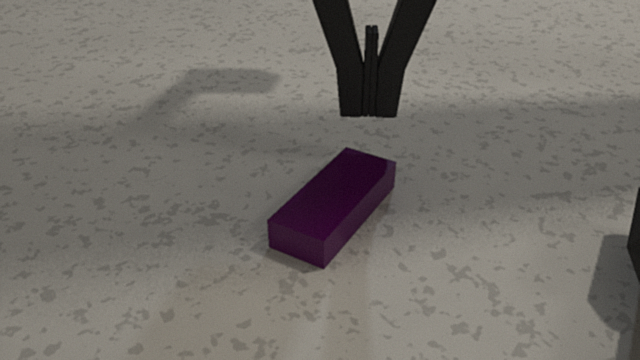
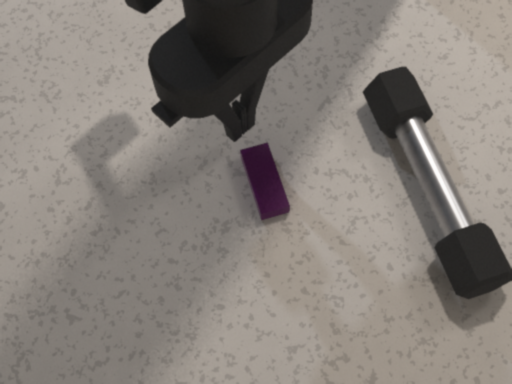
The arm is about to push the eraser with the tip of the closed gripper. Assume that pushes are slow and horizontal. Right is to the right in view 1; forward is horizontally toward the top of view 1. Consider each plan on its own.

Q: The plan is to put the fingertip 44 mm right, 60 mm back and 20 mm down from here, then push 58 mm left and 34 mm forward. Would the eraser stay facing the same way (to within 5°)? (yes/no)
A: no

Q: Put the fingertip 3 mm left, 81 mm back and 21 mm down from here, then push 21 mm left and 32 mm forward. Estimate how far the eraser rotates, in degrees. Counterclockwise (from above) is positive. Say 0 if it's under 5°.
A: -38

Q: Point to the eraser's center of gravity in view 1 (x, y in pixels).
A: (336, 202)

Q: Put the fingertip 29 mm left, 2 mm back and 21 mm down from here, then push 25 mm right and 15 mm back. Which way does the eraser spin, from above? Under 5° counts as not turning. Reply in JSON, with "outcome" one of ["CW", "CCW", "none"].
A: {"outcome": "CW"}

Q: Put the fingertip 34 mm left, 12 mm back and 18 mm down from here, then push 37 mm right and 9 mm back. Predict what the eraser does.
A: It slides, and turns clockwise by about 40° (seen from above).

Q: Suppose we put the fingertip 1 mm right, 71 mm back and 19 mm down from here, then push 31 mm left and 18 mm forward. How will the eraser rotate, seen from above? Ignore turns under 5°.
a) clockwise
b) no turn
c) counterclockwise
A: a

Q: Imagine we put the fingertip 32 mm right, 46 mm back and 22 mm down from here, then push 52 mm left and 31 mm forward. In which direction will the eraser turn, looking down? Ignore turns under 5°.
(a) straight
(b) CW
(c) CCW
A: c

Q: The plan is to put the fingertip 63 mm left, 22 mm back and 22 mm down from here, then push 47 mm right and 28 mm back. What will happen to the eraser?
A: It slides, and turns counterclockwise by about 45° (seen from above).

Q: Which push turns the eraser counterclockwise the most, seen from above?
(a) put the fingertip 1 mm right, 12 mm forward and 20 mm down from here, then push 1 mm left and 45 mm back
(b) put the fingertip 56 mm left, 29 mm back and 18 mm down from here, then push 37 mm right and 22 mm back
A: (b)

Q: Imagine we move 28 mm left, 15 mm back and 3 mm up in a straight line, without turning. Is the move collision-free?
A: Yes.

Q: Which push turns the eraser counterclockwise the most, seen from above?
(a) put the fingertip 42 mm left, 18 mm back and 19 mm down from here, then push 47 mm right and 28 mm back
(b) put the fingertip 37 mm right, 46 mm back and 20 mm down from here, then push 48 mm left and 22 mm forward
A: (b)

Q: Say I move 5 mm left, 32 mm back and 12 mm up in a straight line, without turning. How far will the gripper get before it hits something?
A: All the way
